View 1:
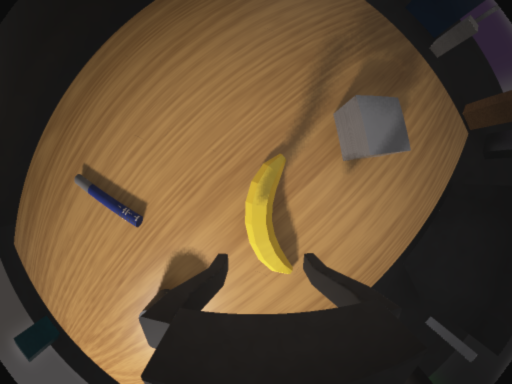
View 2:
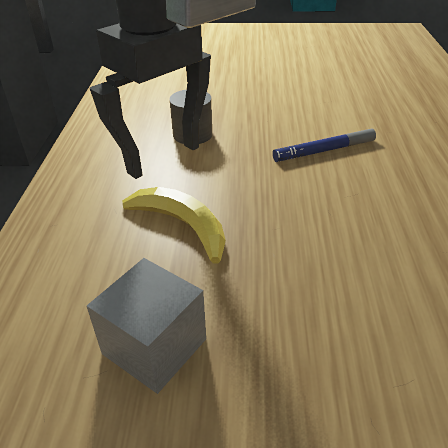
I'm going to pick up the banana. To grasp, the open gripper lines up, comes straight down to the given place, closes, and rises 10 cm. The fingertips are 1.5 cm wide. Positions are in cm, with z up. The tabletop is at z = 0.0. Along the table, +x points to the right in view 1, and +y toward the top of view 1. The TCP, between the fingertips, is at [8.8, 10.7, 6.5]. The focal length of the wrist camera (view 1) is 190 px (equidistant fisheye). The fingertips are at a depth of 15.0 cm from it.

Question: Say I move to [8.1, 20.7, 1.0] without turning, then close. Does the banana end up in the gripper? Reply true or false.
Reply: false
